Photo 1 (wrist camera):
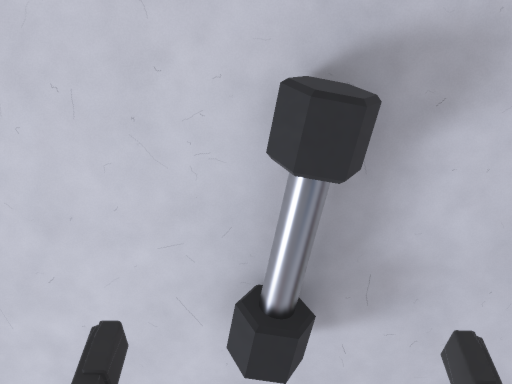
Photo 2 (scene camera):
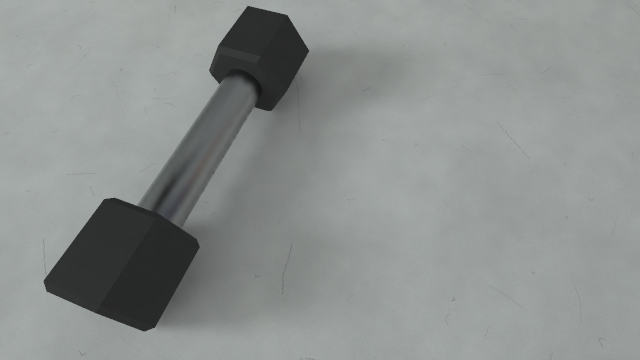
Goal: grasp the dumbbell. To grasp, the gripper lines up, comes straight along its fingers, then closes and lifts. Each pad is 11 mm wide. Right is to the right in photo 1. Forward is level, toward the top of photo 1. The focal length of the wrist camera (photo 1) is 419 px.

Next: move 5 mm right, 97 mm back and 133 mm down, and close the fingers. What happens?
It swings in the fingers, since they grip too far from its center of mass.

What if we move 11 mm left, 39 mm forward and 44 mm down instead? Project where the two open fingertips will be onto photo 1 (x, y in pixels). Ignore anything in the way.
(117, 158) and (384, 166)

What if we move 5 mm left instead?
(108, 333) and (428, 342)

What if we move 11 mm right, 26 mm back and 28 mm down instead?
(185, 333) and (432, 340)

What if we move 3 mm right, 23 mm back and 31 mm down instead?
(164, 320) and (409, 327)

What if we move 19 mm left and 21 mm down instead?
(89, 288) and (366, 296)
